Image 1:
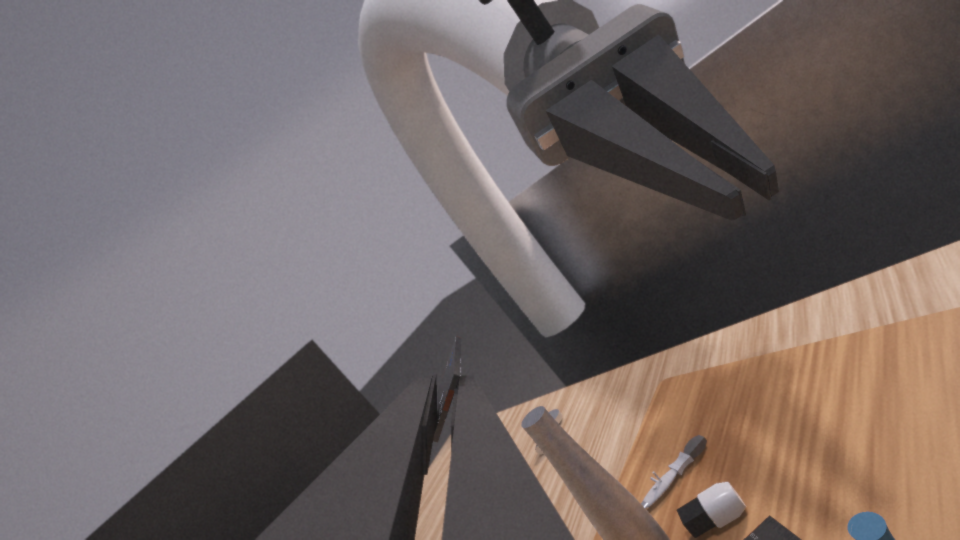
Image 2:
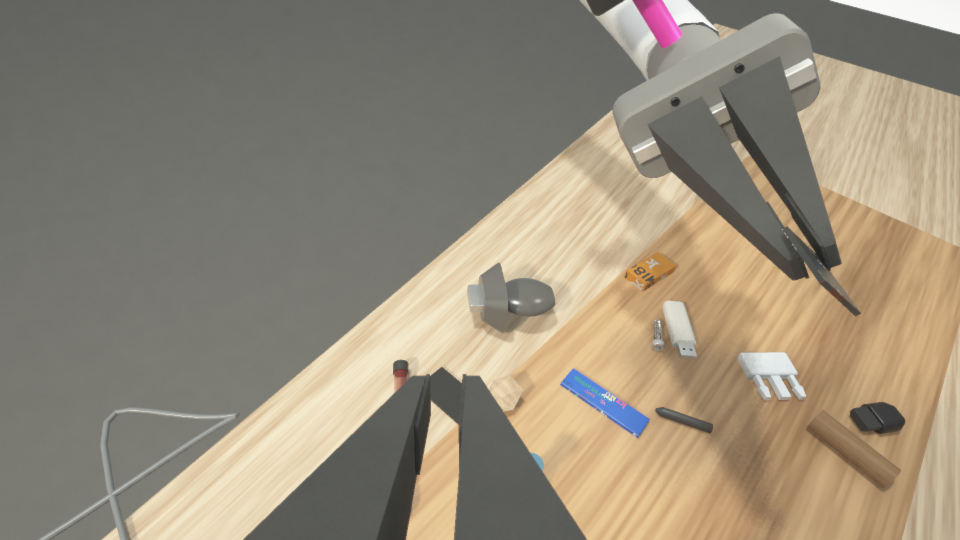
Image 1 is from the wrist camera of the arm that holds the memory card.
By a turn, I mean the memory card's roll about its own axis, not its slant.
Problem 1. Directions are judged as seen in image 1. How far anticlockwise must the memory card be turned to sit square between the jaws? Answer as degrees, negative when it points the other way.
17.8
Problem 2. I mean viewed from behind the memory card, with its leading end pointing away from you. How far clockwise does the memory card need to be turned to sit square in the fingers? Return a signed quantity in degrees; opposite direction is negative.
-17.8
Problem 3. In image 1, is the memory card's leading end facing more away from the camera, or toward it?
Away
